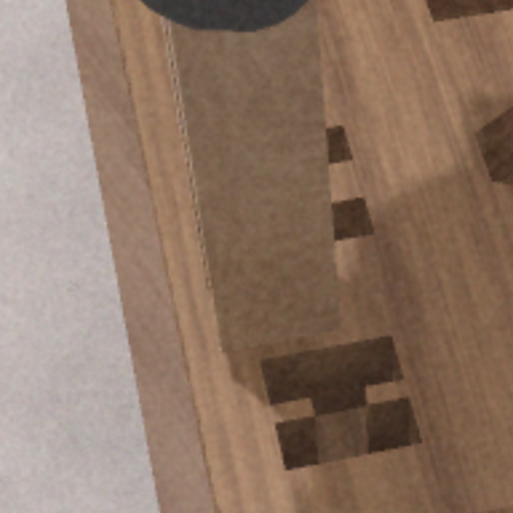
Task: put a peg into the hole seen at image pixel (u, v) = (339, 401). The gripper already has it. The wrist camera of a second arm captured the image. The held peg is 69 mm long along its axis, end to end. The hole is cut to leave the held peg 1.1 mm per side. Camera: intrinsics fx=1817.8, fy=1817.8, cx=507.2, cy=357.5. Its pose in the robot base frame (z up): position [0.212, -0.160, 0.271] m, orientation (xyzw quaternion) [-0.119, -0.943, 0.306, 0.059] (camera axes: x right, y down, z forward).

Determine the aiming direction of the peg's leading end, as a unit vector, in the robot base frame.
[-0.01, 0.03, -1.00]

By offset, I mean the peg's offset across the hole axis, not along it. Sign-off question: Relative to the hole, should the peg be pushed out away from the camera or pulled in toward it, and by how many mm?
In toward the camera, 15.0 mm

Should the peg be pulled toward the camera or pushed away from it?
pulled

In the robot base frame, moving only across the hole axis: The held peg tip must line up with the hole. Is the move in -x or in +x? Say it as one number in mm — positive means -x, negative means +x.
+5.9

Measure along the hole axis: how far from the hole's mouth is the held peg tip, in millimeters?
4.3 mm

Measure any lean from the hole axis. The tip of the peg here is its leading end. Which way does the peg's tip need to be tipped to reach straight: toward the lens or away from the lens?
Away from the lens, by 1.8°.

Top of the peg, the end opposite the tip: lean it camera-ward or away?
Camera-ward

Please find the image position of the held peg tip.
(270, 296)

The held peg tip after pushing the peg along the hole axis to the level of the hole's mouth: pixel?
(272, 315)

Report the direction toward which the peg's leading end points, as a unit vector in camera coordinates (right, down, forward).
[-0.03, 0.62, 0.79]

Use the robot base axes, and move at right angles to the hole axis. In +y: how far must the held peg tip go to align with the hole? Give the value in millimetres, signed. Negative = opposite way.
+15.9

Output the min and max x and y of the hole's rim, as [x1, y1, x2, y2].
[262, 337, 419, 468]

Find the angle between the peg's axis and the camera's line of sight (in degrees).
40.2 degrees

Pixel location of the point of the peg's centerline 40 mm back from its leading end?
(243, 73)

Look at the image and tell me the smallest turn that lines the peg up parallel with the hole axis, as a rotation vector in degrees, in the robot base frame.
[-2, 0, 0]

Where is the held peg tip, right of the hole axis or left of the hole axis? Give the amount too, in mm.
left, 7.9 mm

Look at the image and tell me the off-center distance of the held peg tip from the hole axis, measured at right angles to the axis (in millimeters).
16.9 mm
